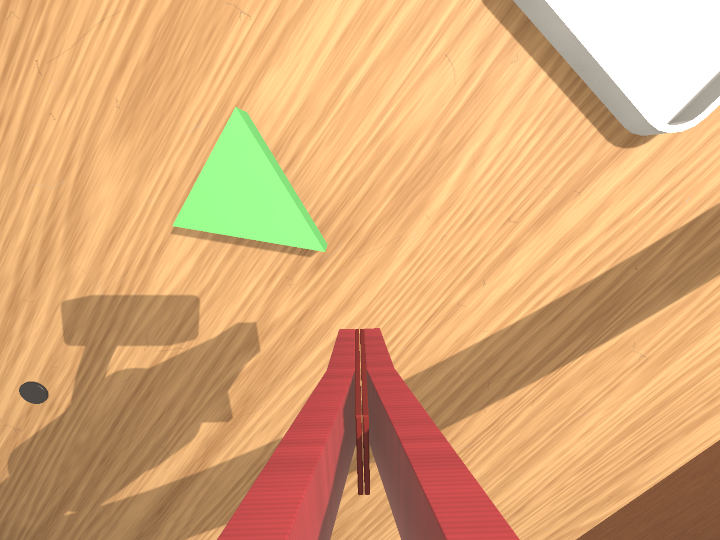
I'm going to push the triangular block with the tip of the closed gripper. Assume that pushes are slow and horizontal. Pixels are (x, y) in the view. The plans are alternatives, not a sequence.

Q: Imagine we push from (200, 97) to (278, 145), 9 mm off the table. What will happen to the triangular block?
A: It slides, and turns clockwise by about 40° (seen from above).

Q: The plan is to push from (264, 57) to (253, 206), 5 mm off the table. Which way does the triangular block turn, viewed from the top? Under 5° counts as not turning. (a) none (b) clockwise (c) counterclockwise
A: c

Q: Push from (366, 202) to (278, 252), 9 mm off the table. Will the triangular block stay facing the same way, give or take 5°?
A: No
